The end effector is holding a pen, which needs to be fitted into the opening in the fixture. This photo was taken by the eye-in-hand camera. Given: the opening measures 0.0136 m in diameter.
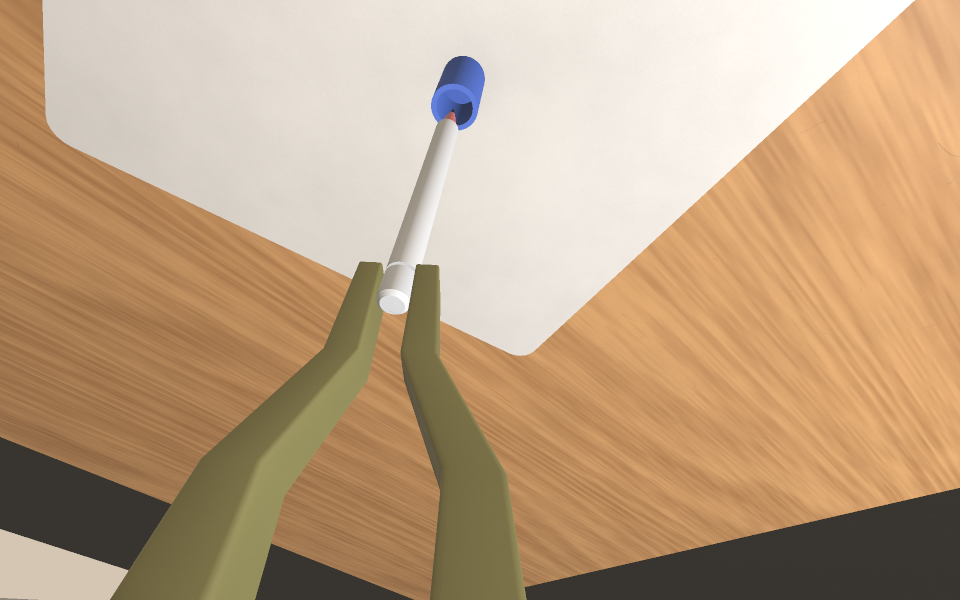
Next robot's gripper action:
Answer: It's lined up and straight, so guide it straight in.
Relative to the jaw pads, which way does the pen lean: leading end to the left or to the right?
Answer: Right
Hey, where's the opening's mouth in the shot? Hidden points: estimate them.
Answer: (454,107)
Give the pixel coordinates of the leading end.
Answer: (453,110)
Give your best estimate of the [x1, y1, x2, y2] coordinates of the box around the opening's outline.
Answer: [436, 89, 472, 125]
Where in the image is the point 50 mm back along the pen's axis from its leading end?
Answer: (430,181)
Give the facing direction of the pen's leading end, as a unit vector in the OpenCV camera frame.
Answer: [0.09, -0.68, 0.72]
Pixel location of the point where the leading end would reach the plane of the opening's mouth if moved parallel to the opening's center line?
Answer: (454,106)
